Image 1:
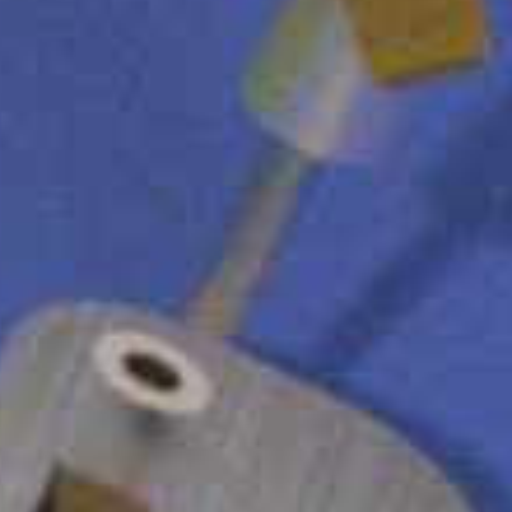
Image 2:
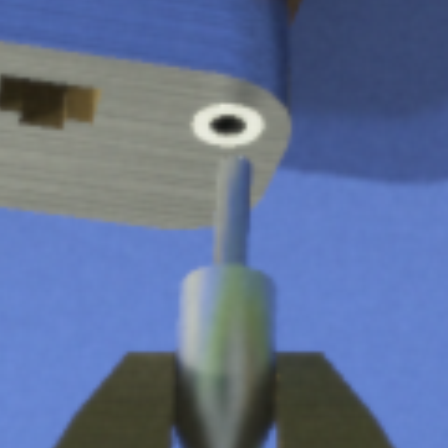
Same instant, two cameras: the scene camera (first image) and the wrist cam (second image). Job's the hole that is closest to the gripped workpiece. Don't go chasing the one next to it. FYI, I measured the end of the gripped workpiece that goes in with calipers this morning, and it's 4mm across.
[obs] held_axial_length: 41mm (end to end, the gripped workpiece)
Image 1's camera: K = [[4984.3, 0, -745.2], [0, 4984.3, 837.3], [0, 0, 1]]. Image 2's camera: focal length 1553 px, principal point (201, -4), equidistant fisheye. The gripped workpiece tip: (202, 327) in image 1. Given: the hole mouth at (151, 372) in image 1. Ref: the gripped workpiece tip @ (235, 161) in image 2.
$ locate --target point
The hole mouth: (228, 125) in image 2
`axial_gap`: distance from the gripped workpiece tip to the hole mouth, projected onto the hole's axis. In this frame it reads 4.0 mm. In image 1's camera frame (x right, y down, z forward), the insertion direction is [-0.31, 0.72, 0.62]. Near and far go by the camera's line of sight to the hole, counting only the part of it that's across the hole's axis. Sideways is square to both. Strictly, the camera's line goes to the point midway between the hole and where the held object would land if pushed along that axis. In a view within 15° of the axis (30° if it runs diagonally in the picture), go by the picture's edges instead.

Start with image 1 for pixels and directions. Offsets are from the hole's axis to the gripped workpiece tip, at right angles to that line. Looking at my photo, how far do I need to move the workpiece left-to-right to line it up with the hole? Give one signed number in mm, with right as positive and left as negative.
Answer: -2 mm

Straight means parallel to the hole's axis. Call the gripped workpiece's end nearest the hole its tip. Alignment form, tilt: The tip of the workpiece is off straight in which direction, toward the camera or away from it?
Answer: The tip is off straight by 2° away from the camera.
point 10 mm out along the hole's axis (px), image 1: (216, 254)
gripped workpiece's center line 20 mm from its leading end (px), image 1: (332, 88)
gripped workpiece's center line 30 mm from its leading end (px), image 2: (224, 383)
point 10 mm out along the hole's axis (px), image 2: (227, 194)
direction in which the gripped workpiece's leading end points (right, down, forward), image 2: [0.05, -0.74, 0.67]
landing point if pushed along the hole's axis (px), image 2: (235, 134)
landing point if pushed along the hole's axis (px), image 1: (176, 374)
